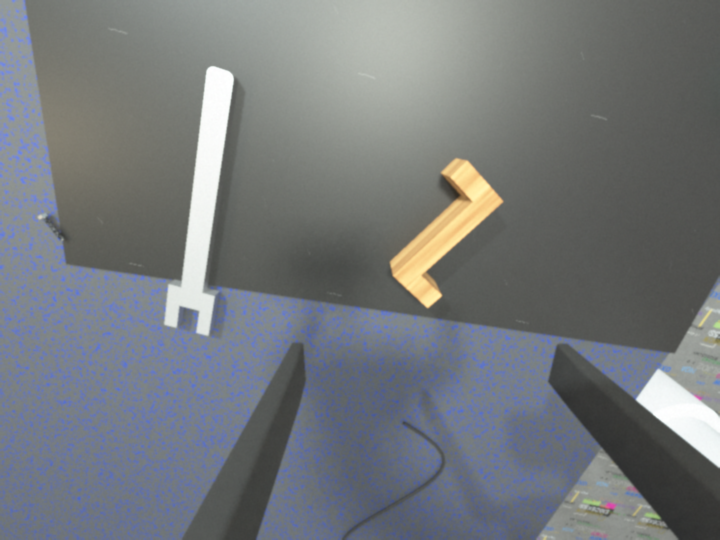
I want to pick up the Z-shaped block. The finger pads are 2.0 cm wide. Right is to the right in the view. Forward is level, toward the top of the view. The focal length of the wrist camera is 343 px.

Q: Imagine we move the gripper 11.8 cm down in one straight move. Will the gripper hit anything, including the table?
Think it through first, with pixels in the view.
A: Path of the gripper's tip: (428, 363) to (399, 265)
Height above the table: 15.8 cm to 4.0 cm
Nothing is in the way.
Answer: No.
